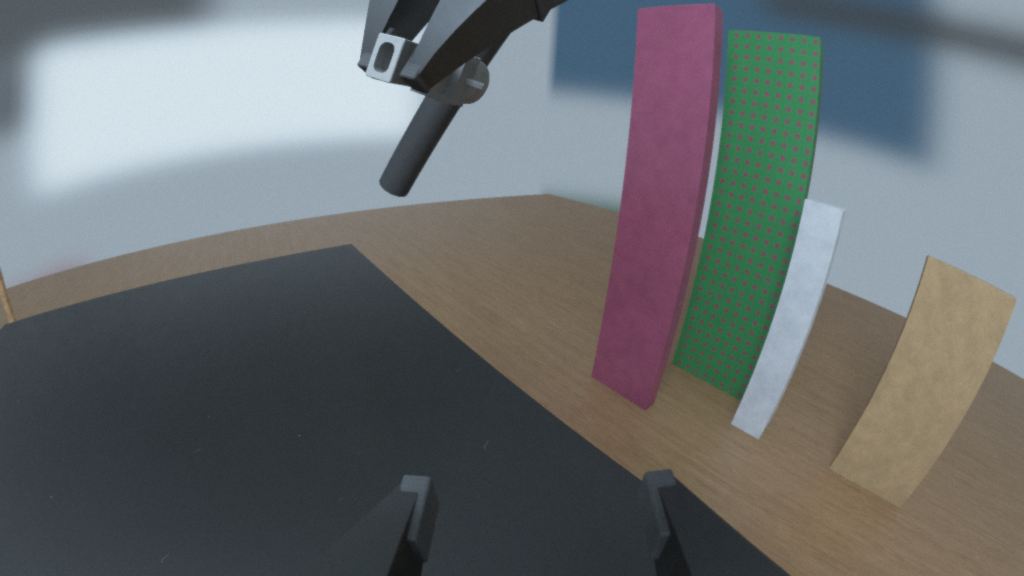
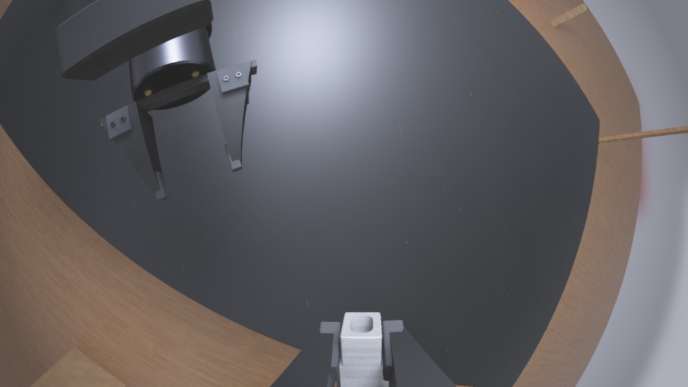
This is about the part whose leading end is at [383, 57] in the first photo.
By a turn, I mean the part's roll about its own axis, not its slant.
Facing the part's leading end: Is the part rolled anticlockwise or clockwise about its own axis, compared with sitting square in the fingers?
clockwise

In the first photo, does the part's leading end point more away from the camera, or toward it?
toward
